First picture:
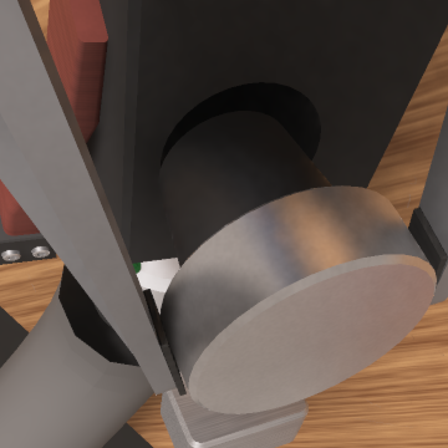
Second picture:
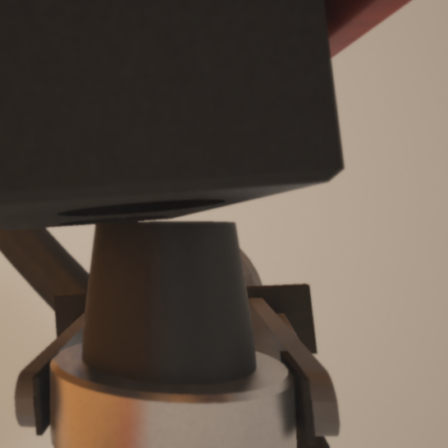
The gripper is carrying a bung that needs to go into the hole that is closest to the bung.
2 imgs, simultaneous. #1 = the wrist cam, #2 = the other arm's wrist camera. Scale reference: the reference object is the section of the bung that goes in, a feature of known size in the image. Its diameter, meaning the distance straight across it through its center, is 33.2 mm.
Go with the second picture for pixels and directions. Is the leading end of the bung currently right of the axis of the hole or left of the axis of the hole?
Right
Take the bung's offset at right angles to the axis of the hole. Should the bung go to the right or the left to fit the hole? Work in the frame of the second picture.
It should go to the left.
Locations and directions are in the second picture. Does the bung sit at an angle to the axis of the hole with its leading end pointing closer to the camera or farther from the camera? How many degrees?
0.2 deg closer
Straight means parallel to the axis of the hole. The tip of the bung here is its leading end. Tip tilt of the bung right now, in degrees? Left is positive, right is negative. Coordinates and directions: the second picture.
-4.0°
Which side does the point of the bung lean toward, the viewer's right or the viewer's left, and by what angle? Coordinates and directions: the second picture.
The viewer's right, 4.0°
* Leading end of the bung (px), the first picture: (225, 169)
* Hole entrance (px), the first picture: (242, 155)
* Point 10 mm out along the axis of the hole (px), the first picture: (258, 192)
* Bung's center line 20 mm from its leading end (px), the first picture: (265, 247)
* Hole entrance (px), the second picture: (138, 208)
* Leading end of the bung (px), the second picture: (163, 223)
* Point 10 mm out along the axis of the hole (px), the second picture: (142, 257)
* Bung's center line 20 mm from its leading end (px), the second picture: (165, 322)
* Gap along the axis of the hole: 3 mm
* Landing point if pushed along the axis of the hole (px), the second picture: (161, 207)
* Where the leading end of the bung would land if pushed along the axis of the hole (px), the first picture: (220, 157)
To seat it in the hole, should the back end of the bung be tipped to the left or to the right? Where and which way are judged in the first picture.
left
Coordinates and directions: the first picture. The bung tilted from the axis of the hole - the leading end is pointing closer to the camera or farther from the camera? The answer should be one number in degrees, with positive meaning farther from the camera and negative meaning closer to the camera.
-1.0
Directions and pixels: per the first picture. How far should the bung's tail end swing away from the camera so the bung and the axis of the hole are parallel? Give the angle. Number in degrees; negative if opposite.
-1.0
